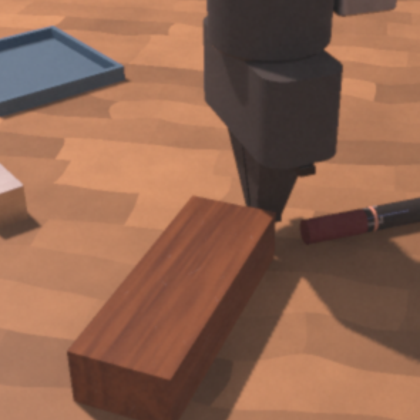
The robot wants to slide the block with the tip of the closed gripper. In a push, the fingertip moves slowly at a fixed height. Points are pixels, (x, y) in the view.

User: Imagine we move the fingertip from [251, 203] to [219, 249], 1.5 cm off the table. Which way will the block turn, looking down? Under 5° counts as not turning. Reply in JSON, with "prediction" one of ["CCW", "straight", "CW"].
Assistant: {"prediction": "straight"}

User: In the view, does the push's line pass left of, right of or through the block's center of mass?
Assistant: Through it

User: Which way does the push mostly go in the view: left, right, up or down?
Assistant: down
